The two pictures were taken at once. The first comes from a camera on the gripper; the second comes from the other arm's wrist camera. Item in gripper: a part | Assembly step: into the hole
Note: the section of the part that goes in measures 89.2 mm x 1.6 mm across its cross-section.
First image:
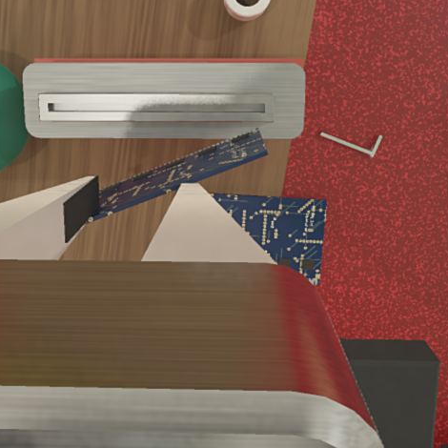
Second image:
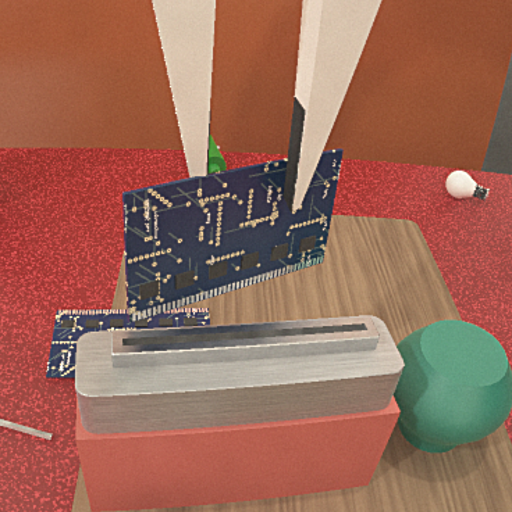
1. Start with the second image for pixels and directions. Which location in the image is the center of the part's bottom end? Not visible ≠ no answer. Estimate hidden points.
[233, 289]
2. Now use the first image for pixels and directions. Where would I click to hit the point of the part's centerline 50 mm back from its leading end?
[140, 198]
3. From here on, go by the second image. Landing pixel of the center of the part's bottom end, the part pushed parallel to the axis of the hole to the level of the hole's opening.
[233, 291]
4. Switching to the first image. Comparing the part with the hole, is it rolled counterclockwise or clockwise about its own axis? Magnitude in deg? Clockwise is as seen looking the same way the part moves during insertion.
Counterclockwise, 21.8°
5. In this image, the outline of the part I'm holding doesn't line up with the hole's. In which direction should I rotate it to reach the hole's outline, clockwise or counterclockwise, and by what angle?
Clockwise, 21.8°.
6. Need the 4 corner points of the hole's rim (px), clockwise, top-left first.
[48, 102], [264, 103], [264, 112], [48, 111]
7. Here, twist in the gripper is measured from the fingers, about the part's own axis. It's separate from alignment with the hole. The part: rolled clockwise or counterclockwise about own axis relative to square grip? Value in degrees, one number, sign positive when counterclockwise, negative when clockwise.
21.8
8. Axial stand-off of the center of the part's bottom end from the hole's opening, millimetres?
0.9 mm
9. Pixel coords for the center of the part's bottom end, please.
[160, 167]
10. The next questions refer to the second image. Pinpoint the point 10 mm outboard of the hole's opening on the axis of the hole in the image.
[251, 314]
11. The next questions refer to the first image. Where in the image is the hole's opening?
[155, 107]
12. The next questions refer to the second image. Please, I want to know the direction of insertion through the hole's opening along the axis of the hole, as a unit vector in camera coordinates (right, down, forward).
[-0.03, 0.78, 0.62]
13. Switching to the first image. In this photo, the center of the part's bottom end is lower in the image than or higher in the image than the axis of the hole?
Lower
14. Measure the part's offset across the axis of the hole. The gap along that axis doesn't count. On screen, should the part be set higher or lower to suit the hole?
higher
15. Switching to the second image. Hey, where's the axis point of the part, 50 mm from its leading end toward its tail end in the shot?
[243, 175]
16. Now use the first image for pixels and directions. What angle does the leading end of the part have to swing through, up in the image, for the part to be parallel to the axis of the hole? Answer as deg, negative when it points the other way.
-1.3
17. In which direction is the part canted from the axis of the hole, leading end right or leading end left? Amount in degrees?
Right, 0.6°
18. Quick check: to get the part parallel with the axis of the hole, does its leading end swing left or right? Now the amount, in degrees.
Left, 0.6°
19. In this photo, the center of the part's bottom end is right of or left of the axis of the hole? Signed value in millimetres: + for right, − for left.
1.8
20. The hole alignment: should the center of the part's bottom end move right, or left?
Left
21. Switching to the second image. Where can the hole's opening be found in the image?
[249, 334]
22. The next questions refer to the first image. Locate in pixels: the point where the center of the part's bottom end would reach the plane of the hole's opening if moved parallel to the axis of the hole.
[160, 166]
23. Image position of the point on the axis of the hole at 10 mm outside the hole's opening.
[152, 109]
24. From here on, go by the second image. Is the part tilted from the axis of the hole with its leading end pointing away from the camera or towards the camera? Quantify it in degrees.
Towards, 1.3°
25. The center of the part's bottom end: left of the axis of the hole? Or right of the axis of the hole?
Left
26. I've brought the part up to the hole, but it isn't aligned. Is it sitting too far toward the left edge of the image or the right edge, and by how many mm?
The left edge, 7.7 mm
